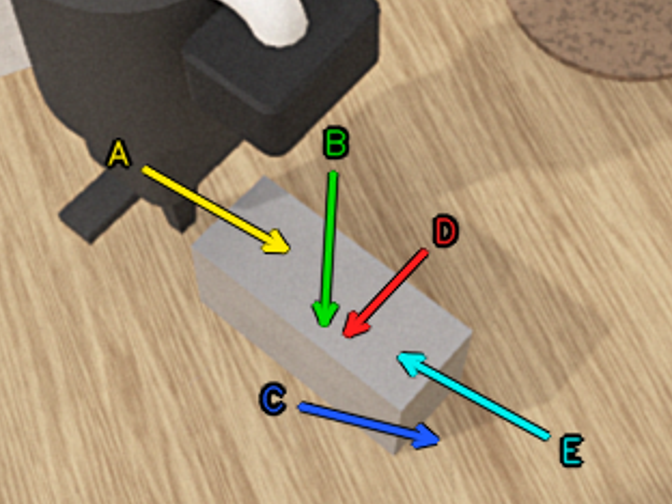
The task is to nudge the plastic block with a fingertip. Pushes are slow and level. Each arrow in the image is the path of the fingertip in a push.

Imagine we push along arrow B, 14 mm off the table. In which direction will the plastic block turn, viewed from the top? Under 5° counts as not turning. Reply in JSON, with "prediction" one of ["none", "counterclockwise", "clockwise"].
{"prediction": "counterclockwise"}
